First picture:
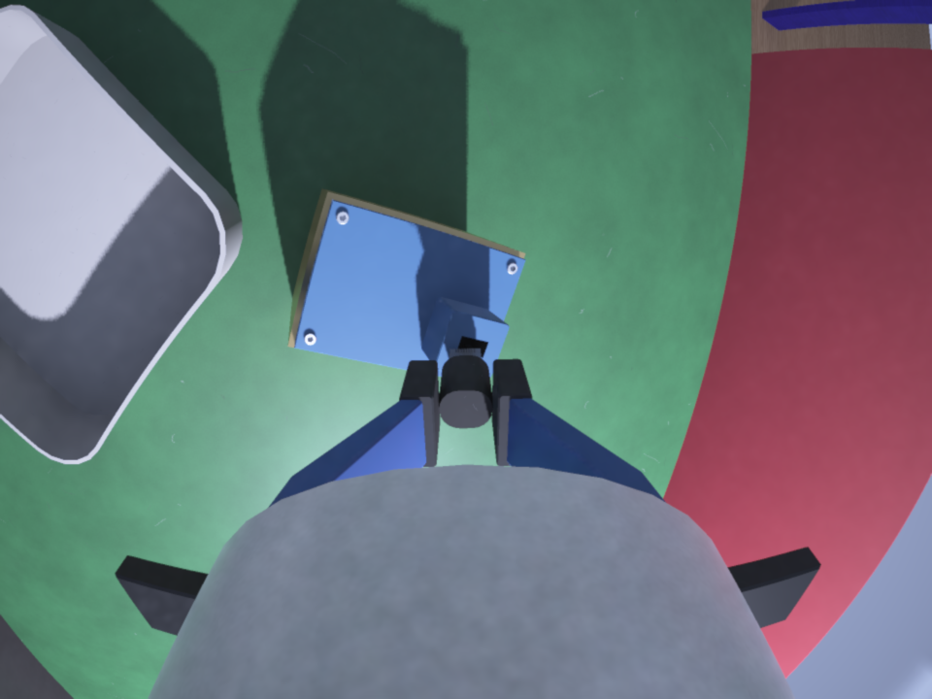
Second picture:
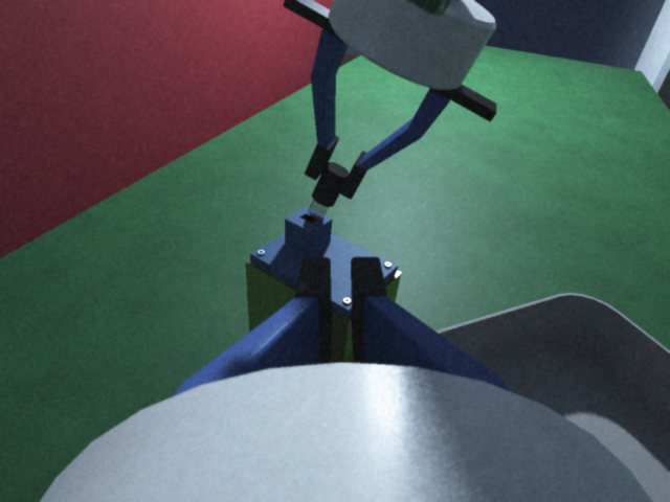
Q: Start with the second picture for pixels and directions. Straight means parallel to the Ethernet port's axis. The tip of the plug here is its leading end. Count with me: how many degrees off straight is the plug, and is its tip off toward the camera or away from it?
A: 7 degrees, away from the camera.
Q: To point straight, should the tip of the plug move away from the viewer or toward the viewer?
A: toward
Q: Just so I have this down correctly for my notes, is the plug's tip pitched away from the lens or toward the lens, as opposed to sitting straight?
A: Away
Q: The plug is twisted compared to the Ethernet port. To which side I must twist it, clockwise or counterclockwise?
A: Clockwise
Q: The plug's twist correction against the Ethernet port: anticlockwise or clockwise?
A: The twist correction is clockwise.
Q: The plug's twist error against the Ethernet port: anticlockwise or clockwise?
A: The twist error is anticlockwise.
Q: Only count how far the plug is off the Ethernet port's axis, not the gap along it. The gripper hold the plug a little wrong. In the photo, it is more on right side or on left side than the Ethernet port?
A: Right side
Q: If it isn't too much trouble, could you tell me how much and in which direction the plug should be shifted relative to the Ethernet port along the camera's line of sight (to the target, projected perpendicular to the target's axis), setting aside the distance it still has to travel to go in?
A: 1 mm toward the camera
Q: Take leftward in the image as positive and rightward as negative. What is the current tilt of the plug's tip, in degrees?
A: 18°
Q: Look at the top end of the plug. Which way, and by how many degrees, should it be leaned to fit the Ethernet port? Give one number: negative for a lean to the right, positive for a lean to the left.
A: +18°
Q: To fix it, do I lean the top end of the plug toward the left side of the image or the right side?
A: Left side
